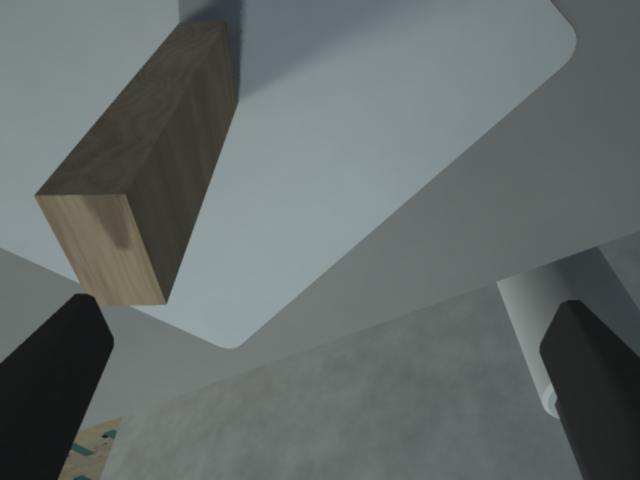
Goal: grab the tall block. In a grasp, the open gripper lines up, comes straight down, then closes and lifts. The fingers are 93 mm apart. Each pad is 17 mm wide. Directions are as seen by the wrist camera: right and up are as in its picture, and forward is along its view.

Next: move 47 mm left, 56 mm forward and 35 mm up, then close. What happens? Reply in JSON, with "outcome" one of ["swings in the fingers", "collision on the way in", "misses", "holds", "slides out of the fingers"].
{"outcome": "holds"}
